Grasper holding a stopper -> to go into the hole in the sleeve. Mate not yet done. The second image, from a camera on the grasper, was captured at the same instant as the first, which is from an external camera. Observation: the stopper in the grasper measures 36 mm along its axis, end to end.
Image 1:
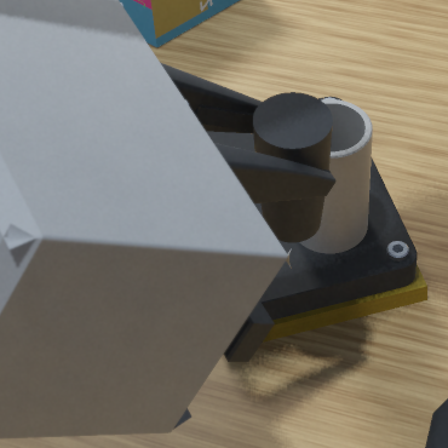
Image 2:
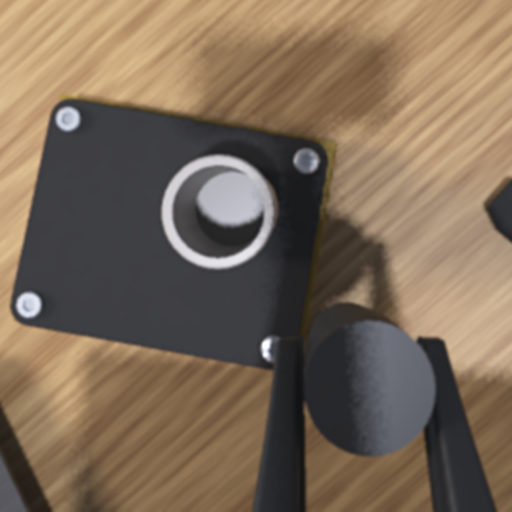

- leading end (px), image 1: [292, 221]
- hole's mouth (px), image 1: [331, 127]
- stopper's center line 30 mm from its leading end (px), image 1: [292, 137]
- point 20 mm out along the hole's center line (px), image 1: [332, 72]
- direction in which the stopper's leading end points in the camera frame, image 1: [-0.02, 0.69, 0.72]
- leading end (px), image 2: [346, 339]
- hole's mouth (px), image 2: [218, 211]
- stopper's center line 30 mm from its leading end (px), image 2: [364, 378]
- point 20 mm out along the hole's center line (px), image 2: [206, 213]
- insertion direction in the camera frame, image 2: [0.00, 0.10, 0.99]
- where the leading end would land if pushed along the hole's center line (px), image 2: [346, 339]
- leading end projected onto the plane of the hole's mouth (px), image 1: [292, 221]
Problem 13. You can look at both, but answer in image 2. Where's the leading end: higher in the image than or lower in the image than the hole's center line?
lower
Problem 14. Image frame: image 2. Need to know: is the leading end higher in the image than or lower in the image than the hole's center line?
lower
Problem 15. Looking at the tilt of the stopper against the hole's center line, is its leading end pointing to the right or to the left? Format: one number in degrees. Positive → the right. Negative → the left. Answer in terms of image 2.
0
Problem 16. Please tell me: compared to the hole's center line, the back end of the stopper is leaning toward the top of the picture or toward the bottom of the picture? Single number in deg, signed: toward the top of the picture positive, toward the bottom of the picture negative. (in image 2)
0
